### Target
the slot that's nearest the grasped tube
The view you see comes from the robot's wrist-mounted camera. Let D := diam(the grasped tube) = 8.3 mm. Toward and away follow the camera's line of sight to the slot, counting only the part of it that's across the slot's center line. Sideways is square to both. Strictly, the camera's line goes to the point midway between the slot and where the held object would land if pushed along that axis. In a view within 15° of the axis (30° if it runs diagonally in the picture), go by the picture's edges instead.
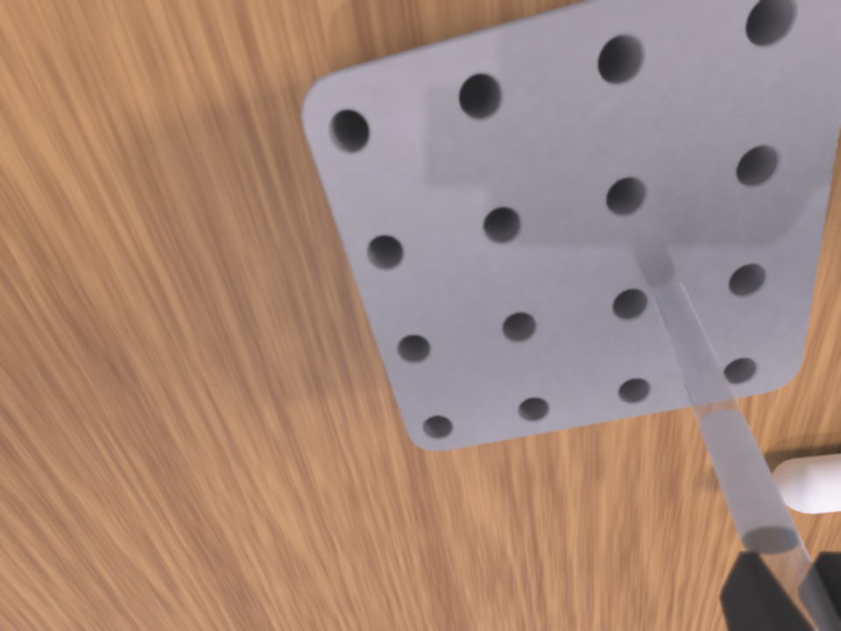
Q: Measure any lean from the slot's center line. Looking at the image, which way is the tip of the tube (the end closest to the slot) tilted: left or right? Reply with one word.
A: right
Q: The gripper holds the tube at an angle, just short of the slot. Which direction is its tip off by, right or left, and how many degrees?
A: Right, 12 degrees
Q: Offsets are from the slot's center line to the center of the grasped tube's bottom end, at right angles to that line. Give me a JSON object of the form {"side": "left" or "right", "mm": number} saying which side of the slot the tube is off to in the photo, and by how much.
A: {"side": "right", "mm": 10.1}
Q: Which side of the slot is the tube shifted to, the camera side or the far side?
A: The camera side, 1.0 mm.
